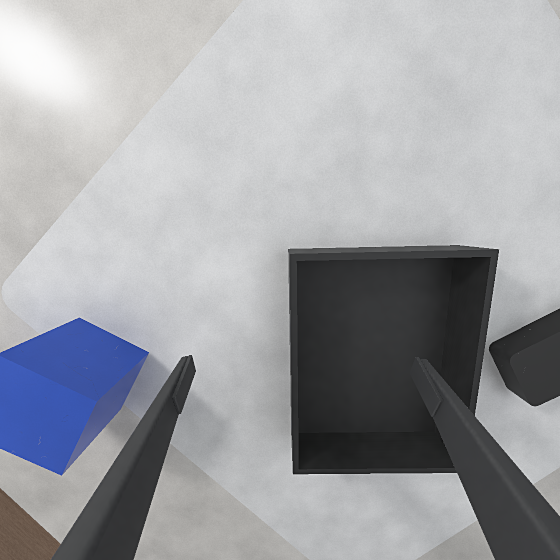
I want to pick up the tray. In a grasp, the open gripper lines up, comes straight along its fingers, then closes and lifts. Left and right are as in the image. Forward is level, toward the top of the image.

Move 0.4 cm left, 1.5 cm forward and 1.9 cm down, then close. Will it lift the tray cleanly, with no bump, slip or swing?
No
